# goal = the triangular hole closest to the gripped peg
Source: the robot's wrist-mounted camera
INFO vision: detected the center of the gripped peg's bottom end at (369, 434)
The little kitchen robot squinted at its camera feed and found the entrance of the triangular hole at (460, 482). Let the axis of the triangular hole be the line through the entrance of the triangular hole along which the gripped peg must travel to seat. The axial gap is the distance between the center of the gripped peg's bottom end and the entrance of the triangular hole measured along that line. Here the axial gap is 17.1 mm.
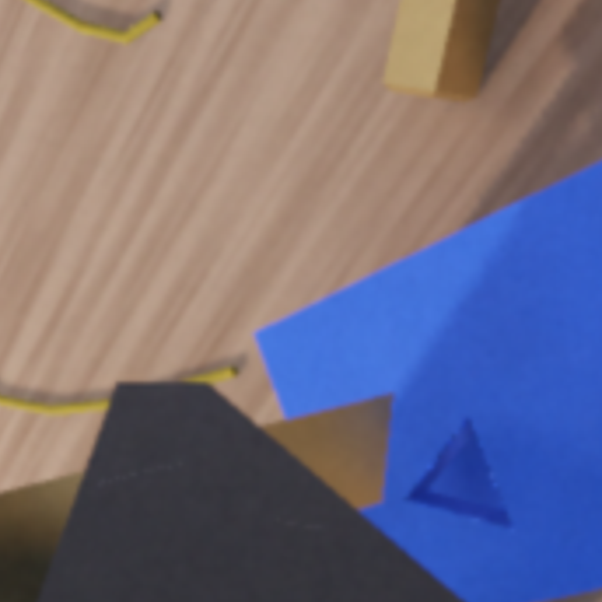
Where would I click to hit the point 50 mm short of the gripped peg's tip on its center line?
(32, 527)
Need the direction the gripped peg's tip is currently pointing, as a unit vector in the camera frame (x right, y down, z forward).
[0.86, -0.20, 0.47]
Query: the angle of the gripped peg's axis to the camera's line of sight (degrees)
50°
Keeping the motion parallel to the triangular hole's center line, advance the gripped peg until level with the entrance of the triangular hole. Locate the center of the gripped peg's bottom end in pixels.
(428, 416)
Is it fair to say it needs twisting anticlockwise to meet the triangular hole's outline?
Yes
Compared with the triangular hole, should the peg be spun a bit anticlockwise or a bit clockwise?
anticlockwise
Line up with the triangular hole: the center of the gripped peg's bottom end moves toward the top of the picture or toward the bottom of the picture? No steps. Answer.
down
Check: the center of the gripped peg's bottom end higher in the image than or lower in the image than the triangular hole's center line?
higher
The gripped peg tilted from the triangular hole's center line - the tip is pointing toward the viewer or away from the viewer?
toward
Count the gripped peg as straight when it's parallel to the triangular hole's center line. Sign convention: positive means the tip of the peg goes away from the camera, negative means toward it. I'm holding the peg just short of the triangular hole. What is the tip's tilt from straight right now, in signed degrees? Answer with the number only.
-19
